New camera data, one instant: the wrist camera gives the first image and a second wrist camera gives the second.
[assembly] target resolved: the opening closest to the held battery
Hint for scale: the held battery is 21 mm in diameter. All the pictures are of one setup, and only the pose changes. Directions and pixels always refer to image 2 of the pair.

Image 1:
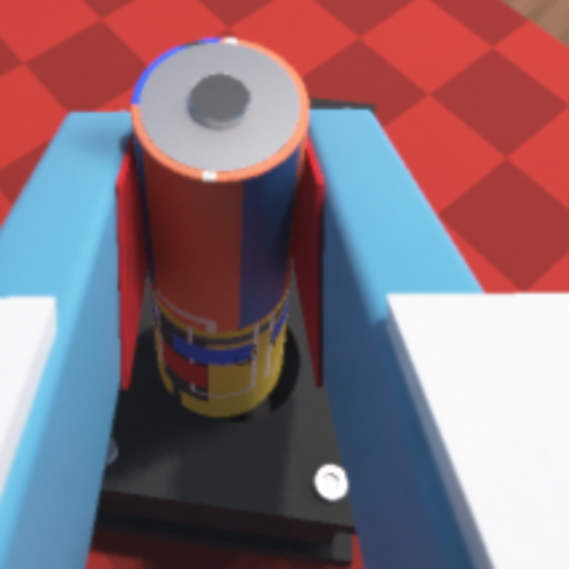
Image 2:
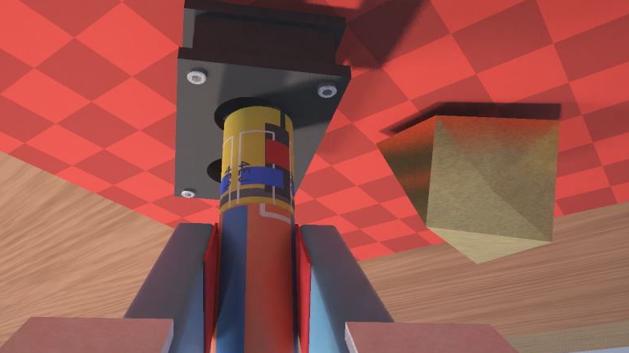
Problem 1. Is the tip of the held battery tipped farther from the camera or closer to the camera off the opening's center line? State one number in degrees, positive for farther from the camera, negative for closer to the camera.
0.0

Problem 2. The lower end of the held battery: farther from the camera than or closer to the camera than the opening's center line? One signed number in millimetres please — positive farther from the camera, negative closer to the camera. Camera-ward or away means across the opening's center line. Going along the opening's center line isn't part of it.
-0.8

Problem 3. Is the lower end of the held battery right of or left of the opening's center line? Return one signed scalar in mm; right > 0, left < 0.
+3.2

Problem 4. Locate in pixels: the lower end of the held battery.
(258, 126)

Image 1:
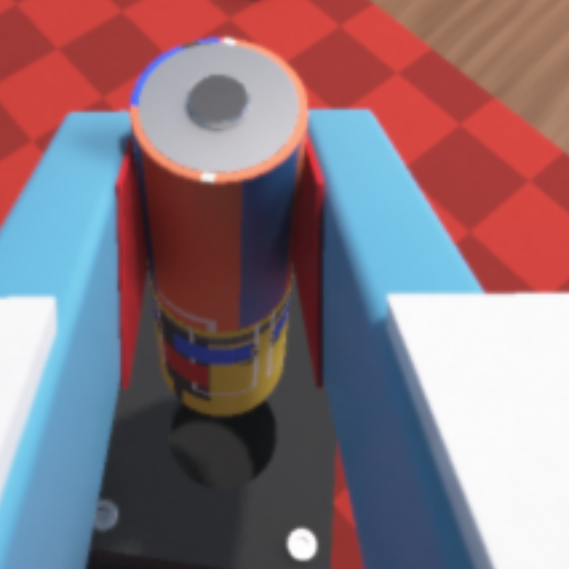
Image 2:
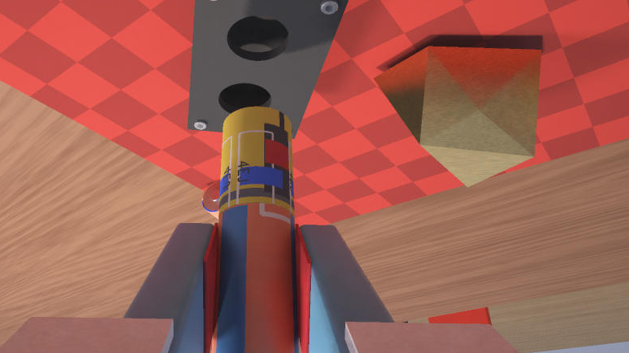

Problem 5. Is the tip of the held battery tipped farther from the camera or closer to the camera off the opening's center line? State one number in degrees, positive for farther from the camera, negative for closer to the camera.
0.0

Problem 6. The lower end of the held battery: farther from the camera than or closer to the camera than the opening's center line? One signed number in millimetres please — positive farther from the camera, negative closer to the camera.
0.0

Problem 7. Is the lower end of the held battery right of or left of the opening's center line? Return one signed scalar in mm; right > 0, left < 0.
0.0

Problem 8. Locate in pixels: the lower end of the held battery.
(257, 126)
